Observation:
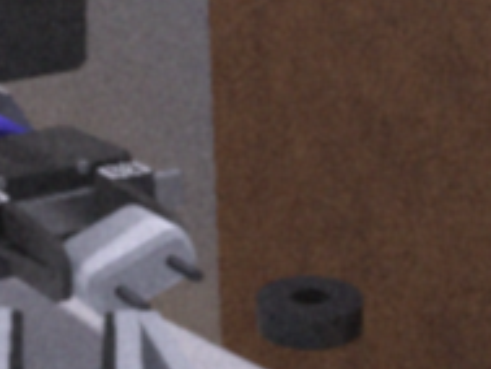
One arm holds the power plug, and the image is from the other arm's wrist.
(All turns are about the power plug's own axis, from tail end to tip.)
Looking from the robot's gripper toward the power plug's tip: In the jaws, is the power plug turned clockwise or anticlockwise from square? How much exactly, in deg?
18 degrees clockwise
